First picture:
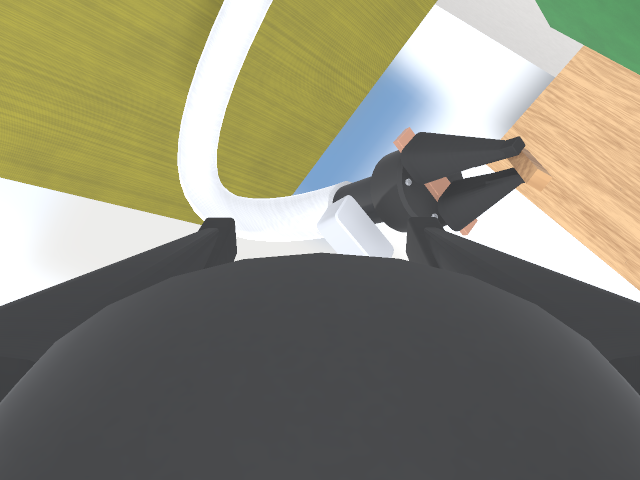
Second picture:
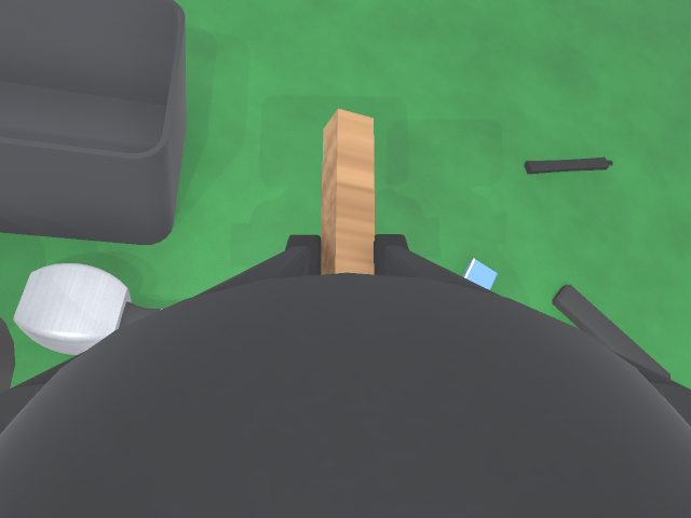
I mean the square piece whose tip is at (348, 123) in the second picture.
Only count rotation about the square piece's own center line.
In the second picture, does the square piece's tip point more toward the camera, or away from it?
Away

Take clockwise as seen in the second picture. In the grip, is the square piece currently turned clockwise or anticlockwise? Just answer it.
Clockwise

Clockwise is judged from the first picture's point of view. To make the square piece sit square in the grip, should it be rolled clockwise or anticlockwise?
Clockwise

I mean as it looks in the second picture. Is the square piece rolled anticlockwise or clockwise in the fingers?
Clockwise
